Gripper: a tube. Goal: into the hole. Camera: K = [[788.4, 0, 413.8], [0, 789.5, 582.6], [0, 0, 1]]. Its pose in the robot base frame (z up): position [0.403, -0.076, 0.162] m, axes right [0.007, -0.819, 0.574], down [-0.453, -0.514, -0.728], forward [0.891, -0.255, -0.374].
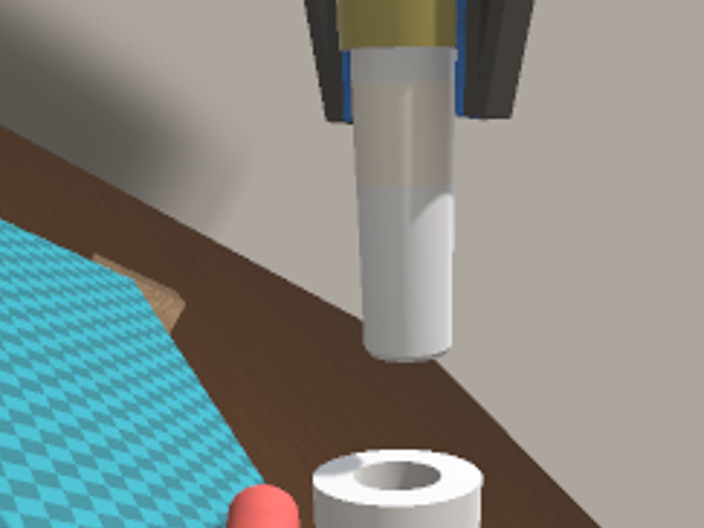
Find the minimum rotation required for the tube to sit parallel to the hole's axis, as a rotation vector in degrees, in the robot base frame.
[1, 4, -3]
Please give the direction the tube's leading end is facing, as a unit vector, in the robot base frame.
[0.09, -0.58, -0.81]
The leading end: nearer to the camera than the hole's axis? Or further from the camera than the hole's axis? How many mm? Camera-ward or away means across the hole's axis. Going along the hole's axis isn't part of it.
Further, 3 mm
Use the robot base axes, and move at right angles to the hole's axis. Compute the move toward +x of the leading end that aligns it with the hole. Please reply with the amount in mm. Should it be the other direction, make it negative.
-3
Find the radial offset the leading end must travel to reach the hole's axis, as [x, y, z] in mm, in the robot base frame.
[-3.0, 1.5, -1.0]
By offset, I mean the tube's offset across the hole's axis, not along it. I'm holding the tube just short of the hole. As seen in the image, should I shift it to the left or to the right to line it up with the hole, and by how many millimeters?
To the left, 2 mm
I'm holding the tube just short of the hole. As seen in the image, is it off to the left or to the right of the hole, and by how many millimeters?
To the right, 2 mm
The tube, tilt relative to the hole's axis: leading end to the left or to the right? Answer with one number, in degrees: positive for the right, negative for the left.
1
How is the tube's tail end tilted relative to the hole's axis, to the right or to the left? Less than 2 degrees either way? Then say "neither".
neither
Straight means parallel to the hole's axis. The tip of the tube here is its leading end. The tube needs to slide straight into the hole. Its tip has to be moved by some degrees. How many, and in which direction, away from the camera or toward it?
5 degrees, toward the camera.
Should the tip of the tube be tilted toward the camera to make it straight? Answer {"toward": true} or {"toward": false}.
{"toward": true}
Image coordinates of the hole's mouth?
[397, 475]
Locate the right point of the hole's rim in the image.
[441, 474]
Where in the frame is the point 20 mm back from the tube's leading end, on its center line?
[405, 211]
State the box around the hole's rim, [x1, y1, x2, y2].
[353, 461, 441, 490]
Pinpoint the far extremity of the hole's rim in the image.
[397, 461]
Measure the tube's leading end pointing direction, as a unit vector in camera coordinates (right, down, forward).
[0.02, 0.84, 0.54]
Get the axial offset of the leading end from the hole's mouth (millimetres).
20 mm
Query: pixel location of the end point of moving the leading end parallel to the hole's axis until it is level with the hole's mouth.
[408, 469]
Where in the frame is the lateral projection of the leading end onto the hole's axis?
[396, 354]
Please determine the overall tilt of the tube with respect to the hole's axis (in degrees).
6 degrees
